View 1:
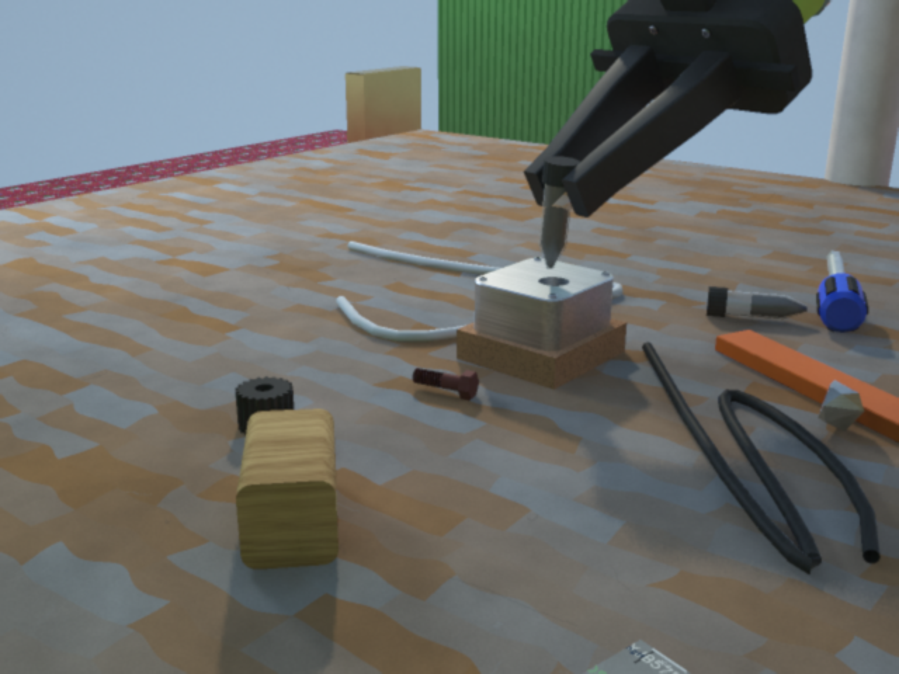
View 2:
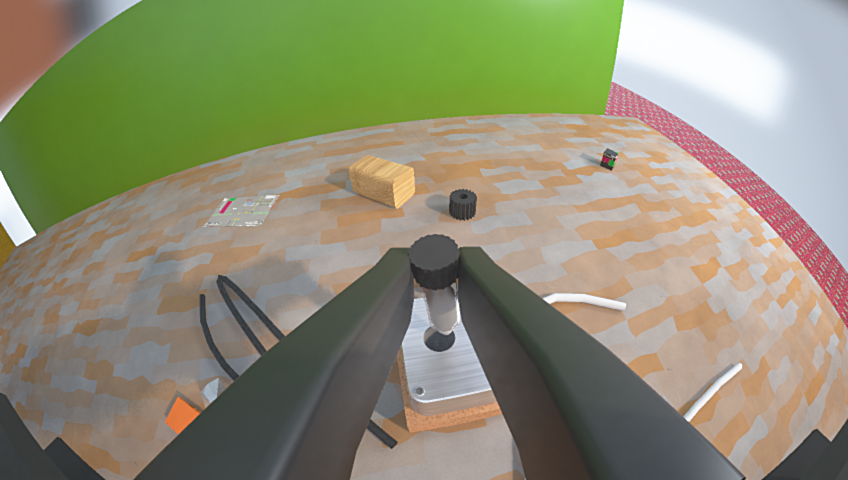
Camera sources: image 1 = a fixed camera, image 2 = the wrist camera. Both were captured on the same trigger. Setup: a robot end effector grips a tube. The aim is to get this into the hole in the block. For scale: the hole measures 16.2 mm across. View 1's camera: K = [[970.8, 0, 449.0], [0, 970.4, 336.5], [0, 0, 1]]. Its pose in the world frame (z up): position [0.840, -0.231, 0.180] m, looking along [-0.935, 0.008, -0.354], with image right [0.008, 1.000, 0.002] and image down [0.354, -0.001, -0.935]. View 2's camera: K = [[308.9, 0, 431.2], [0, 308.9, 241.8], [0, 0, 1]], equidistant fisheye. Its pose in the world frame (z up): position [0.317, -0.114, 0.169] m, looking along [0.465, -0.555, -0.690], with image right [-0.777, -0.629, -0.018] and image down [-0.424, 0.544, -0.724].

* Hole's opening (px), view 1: [553, 281]
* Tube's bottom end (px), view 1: [549, 268]
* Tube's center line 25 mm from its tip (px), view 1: [555, 222]
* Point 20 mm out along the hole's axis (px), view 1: [555, 243]
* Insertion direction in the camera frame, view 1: [0.00, 0.94, 0.35]
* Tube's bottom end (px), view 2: [446, 332]
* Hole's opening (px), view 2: [439, 337]
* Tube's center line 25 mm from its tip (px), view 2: [441, 303]
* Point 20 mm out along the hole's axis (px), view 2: [439, 316]
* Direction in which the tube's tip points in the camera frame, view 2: [0.12, 0.72, 0.69]
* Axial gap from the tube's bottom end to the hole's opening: 6.0 mm
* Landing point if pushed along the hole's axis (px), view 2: [446, 337]
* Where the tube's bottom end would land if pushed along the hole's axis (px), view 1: [549, 279]

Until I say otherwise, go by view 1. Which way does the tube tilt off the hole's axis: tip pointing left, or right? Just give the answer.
Left

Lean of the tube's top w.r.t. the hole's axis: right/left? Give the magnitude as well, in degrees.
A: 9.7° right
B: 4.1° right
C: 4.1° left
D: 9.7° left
B

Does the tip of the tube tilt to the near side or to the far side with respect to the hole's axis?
Far side

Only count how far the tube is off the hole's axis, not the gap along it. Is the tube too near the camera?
No

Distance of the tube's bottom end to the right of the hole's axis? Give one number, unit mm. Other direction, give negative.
-2.3
